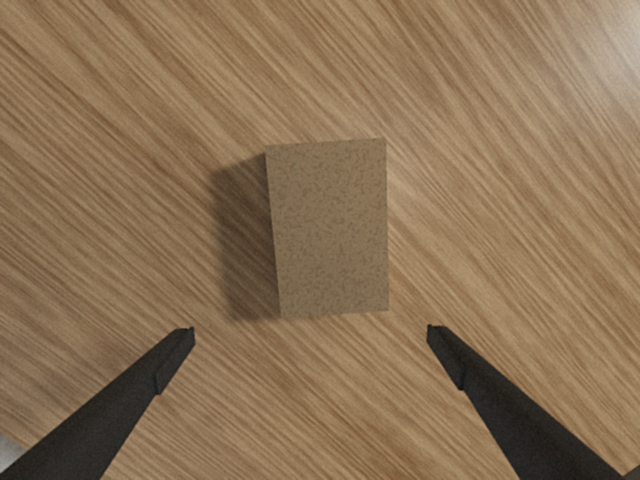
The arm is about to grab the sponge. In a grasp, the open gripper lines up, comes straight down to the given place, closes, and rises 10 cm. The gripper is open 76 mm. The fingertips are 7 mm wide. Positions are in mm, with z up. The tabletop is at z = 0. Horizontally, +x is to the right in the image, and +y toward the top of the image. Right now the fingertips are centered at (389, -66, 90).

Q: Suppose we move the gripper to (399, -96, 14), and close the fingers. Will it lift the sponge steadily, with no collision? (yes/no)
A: no

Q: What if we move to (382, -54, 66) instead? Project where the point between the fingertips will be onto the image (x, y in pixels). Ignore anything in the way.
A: (295, 274)

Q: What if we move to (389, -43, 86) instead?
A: (311, 263)

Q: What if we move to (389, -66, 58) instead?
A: (312, 296)

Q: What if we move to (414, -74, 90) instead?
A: (386, 355)

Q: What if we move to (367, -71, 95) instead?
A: (243, 355)

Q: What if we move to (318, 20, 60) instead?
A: (113, 75)
